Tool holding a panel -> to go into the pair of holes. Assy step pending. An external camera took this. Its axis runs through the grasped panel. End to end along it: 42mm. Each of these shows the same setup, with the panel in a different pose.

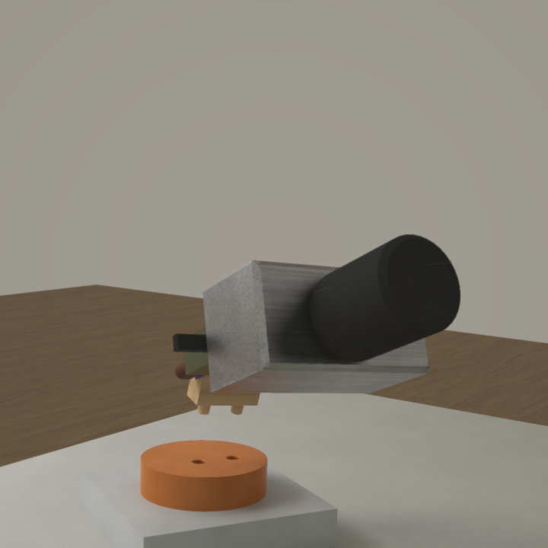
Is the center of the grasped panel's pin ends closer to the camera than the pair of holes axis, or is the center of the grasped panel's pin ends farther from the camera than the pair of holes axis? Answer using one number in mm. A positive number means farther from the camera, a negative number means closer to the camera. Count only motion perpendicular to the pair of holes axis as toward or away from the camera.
-3.4
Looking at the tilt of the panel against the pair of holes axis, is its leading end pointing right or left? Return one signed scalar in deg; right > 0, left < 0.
-10
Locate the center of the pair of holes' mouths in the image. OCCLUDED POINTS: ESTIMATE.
[216, 459]

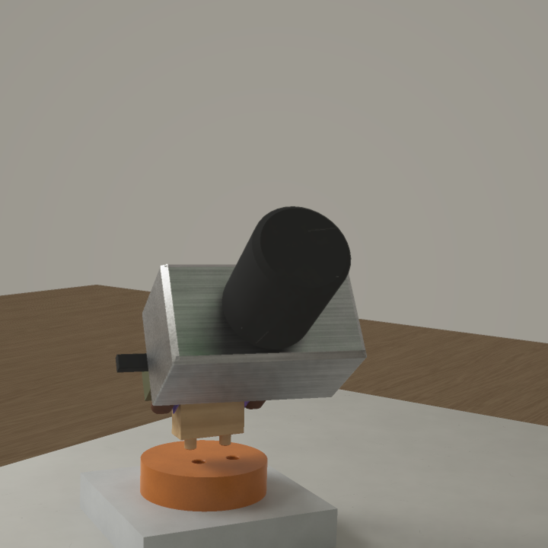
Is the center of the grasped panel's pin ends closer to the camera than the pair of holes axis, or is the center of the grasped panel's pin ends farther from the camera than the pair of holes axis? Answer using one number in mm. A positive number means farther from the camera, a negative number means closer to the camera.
-4.9
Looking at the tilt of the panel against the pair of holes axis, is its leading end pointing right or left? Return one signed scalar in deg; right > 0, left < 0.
1
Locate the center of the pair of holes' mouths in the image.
[216, 459]

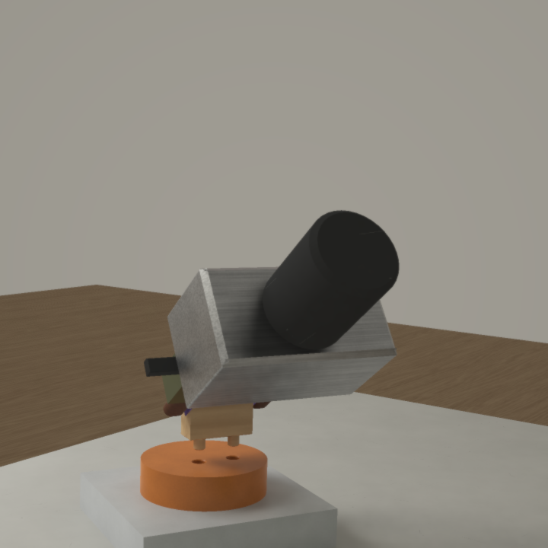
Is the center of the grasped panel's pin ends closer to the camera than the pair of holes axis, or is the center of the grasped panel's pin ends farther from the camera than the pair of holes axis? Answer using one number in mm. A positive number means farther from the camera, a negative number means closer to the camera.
0.0
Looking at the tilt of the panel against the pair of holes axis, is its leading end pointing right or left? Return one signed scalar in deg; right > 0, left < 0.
0
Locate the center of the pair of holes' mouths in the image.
[216, 459]
